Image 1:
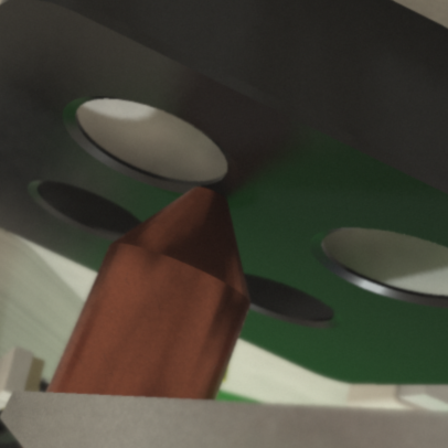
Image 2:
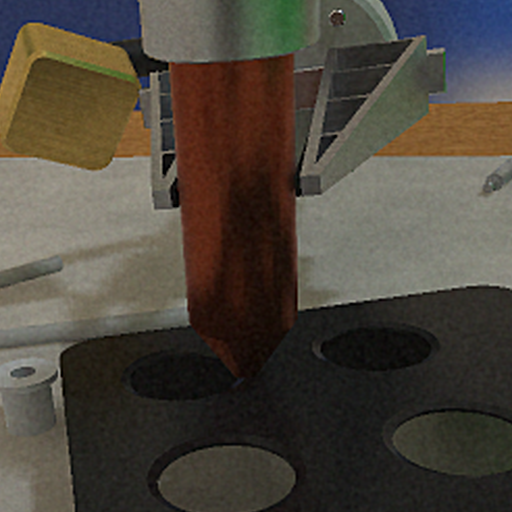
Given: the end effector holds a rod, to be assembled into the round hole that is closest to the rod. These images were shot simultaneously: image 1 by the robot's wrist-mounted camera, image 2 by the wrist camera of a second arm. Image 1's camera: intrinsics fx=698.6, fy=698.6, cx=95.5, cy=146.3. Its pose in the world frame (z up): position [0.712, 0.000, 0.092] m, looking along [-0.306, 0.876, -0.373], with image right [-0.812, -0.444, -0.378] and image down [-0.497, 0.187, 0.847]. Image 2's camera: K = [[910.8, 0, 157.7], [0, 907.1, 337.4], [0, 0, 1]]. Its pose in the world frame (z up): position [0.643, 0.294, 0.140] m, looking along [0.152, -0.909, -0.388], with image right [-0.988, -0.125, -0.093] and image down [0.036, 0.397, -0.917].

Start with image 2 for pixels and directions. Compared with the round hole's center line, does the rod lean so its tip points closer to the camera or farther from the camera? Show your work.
If it were straight, the rod would be seen about 65° from end-on
It's seen about 59° from end-on
Its back end leans 65 - 59 = 6° closer to the camera, so its tip points farther from the camera
Answer: Farther
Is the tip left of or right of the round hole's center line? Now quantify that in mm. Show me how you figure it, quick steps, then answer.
Tip at (245, 371), round hole at (184, 372)
Gap along the axis ≈ 0.5 mm
Pushed straight in, it lands at (245, 373)
Its miss has a component of 61.1 px right
Scale that way ≈ 4.19 px/mm
Offset = 61.1 / 4.19 = 14.6 mm
Answer: 14.6 mm right
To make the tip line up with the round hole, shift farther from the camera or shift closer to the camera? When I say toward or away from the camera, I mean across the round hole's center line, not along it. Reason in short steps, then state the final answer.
Image 2: tip at (245, 371), round hole at (184, 372)
Image 1: tip at (210, 195), round hole at (147, 149)
Let g be the gap along the axis, d the offset away from image 2's camera, and s the offset to the right in image 2
s ≈ 14.6 mm
In image 2 it looks -1.0 mm out along the axis: 0.91 g + 0.42 d - 0.02 s = -1.0
In image 1 it looks 3.3 mm out along the axis: 0.92 g - 0.38 d + 0.12 s = 3.3
Solving: g = 0.5 mm, d = -2.8 mm
Answer: Farther
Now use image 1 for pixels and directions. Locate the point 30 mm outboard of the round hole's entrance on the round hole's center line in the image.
(77, 320)
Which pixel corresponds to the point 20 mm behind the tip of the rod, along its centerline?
(167, 303)
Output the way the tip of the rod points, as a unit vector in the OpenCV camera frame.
[0.40, -0.87, 0.28]
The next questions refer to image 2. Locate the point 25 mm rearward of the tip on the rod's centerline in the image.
(241, 275)
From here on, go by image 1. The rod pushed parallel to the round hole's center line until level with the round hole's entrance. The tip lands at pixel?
(211, 193)
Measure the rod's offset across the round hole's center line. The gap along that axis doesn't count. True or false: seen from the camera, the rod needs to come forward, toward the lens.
True
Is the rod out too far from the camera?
Yes
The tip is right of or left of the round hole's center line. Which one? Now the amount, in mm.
12.6 mm right
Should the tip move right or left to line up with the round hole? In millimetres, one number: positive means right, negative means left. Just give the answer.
-12.6
